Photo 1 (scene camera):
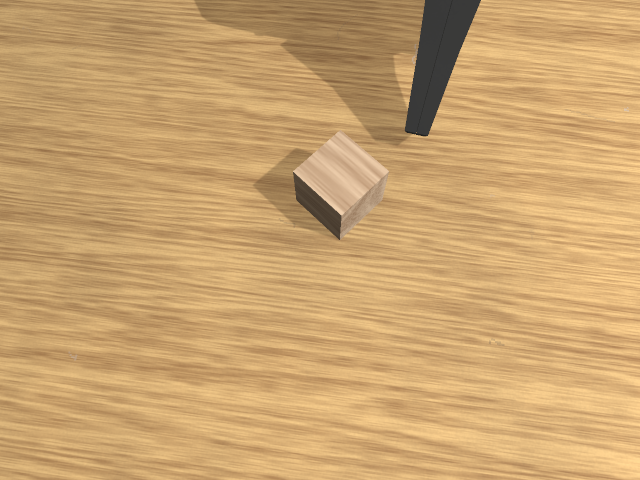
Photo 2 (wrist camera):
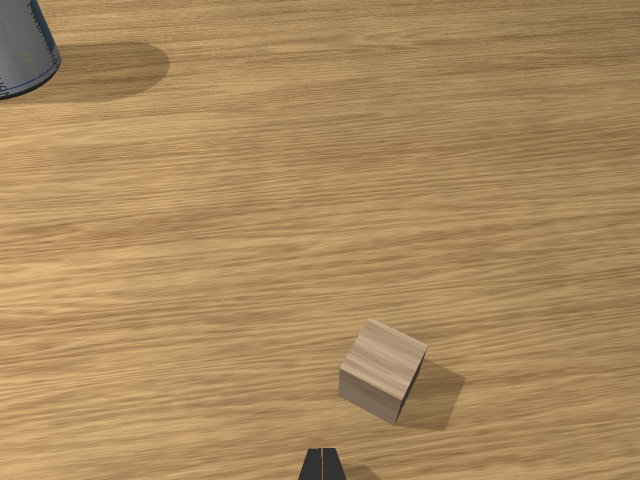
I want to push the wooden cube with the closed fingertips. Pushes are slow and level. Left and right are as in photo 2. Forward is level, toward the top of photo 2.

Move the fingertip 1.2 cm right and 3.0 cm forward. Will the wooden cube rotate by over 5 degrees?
Yes.

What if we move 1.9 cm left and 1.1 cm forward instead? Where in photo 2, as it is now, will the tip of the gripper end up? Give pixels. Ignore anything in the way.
(266, 431)

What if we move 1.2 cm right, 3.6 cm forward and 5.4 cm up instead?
(360, 282)
